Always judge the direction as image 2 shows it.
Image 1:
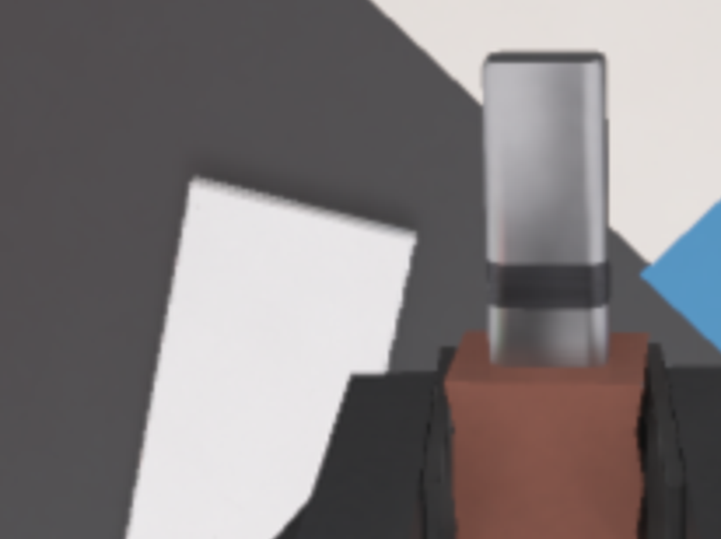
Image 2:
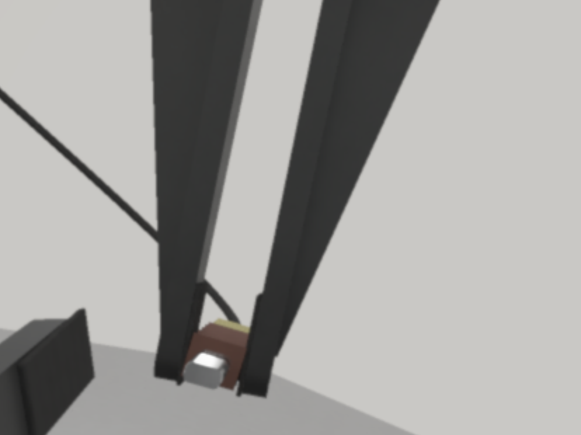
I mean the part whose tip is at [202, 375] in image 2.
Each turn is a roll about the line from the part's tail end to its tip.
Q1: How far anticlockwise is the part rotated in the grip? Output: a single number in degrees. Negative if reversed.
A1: -5

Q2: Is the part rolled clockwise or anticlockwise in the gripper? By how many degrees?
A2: clockwise, 5°

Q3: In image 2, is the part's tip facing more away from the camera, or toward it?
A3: toward
